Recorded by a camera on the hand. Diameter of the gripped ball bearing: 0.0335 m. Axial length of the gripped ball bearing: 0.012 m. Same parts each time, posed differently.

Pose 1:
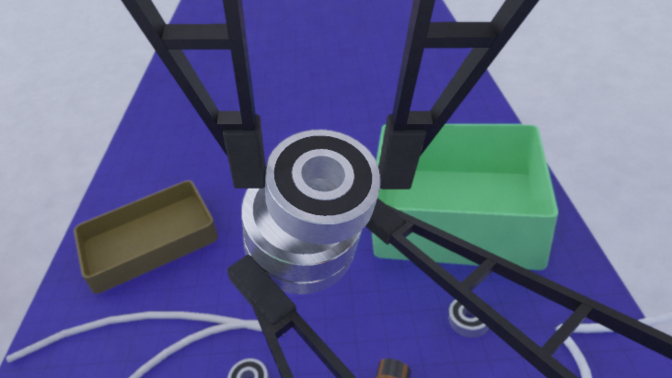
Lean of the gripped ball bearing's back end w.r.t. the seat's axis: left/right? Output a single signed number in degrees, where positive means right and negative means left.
0
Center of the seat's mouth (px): (303, 208)

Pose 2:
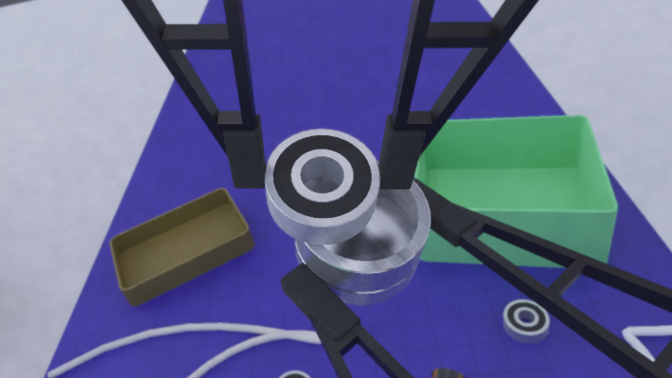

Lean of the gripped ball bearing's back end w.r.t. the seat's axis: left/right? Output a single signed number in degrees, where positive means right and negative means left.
0
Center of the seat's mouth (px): (361, 210)

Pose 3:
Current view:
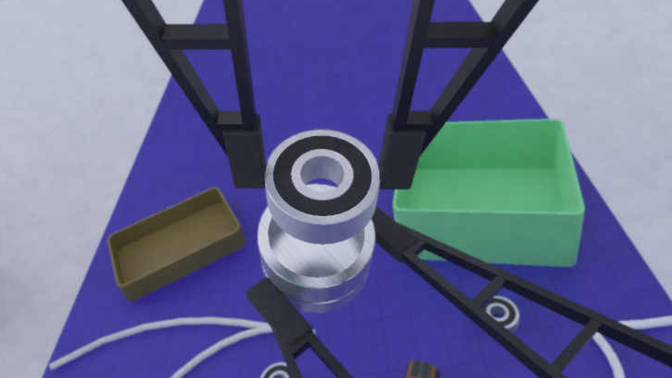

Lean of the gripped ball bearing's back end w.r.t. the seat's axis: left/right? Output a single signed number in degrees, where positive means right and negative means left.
0
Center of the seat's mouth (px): (316, 232)

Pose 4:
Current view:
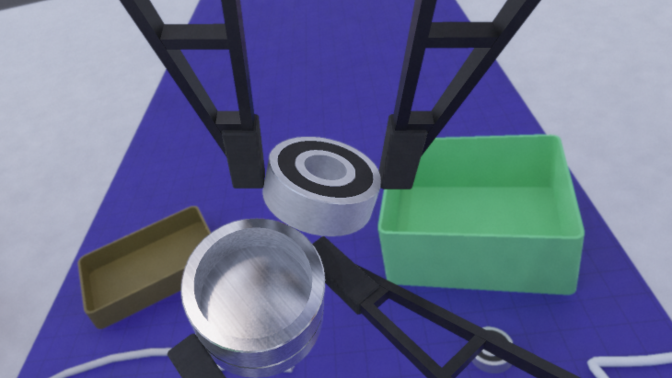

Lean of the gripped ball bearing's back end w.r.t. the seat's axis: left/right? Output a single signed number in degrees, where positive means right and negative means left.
+13
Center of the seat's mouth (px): (253, 279)

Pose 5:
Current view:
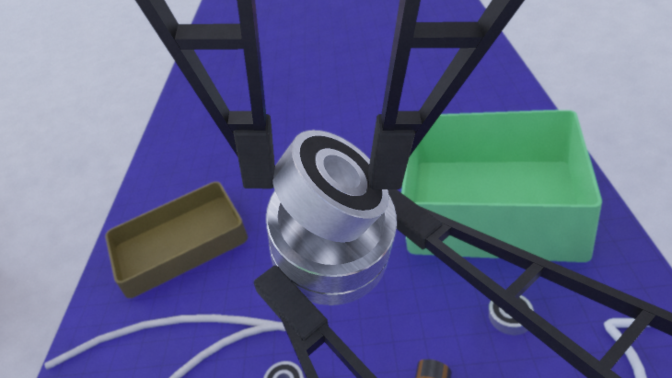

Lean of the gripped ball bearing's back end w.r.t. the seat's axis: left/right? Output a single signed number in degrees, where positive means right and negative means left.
+30
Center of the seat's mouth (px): (331, 215)

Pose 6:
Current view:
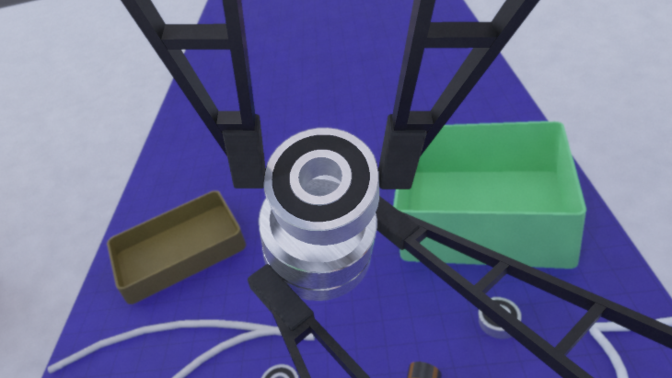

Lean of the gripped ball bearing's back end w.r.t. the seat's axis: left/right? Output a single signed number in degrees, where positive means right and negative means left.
-7
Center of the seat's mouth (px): (317, 218)

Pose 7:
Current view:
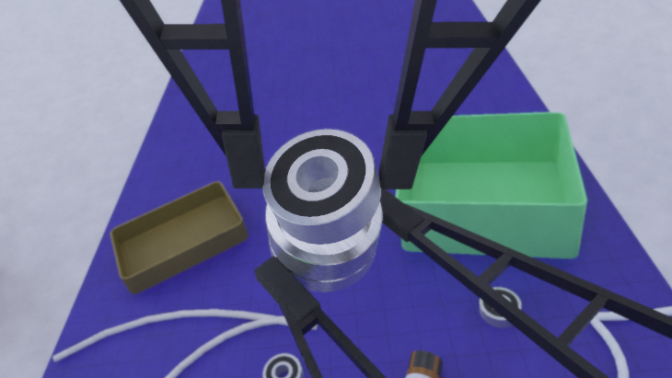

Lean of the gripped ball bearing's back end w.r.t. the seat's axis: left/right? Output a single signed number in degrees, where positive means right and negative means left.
-15
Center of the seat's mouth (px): (323, 211)

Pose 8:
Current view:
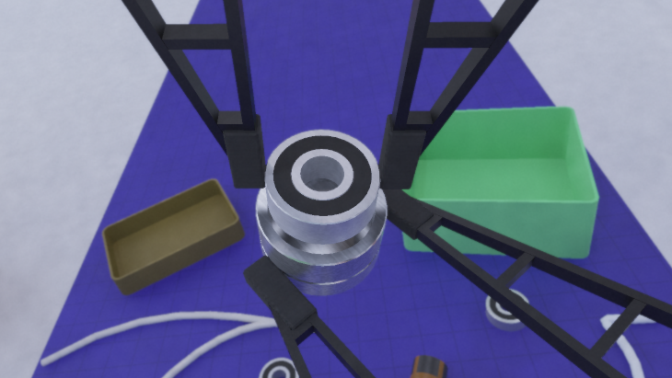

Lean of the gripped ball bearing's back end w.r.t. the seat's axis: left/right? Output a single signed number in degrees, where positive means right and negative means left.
0
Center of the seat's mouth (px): (321, 204)
